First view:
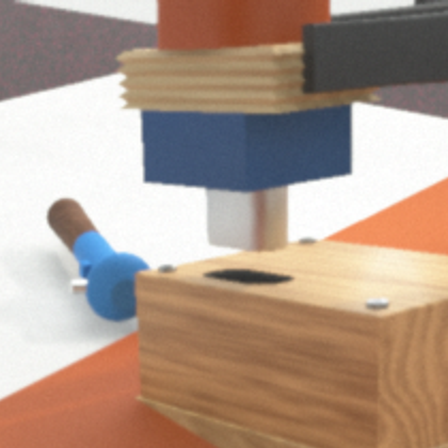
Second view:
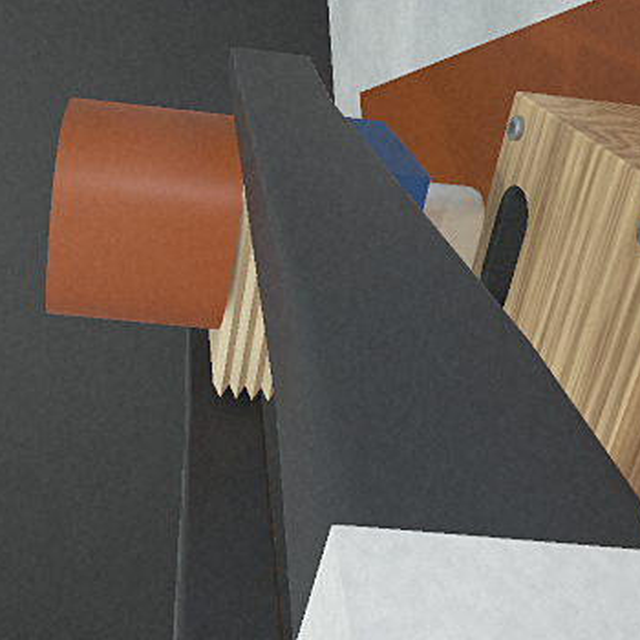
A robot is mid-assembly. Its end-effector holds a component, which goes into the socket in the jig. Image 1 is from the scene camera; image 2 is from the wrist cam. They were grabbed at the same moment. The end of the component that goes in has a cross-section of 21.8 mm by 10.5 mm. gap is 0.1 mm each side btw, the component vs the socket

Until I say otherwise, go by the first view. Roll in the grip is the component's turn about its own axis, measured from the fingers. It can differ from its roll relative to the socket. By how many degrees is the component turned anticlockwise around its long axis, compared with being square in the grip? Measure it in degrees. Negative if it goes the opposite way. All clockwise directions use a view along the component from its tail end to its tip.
8.4
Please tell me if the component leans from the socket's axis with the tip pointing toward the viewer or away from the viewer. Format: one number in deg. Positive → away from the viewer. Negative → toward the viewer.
0.0
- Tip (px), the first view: (247, 245)
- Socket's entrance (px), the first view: (247, 276)
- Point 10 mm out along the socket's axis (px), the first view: (246, 232)
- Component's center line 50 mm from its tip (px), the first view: (242, 7)
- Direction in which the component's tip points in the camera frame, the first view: [0.06, 0.93, 0.35]
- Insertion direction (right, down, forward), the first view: [0.06, 0.93, 0.35]
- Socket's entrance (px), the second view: (502, 250)
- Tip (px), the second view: (464, 246)
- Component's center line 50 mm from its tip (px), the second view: (184, 217)
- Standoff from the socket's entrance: 7 mm
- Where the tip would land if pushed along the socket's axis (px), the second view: (502, 250)
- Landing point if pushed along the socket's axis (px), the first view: (247, 276)
